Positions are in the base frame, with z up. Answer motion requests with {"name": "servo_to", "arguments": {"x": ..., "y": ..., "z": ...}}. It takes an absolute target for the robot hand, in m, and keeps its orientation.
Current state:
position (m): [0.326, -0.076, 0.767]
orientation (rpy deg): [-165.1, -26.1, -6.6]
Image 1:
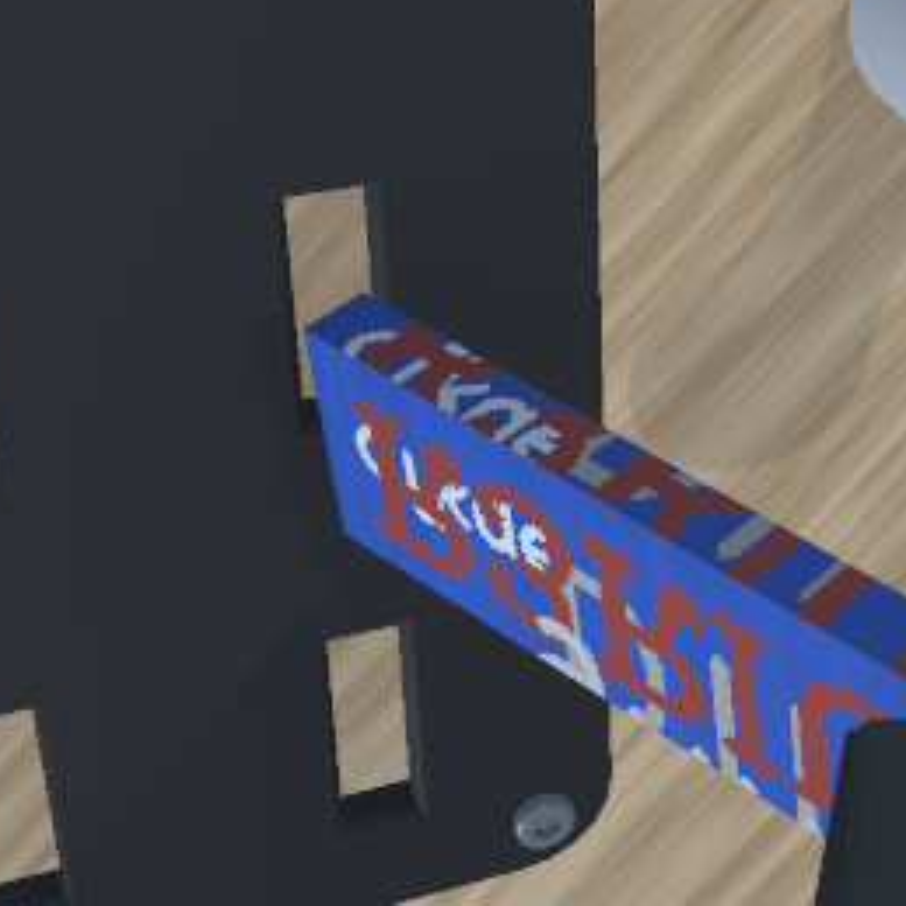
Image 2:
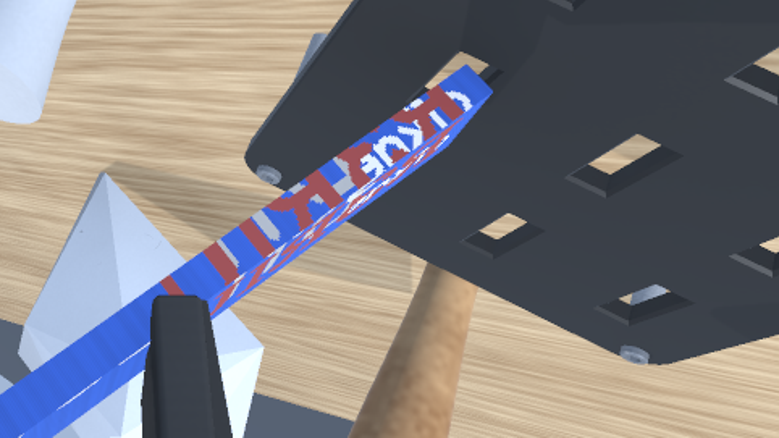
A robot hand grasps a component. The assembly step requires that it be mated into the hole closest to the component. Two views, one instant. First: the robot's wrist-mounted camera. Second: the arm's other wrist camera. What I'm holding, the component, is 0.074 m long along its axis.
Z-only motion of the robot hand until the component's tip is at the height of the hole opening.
{"name": "servo_to", "arguments": {"x": 0.326, "y": -0.076, "z": 0.762}}
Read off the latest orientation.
[-165.1, -26.1, -6.6]
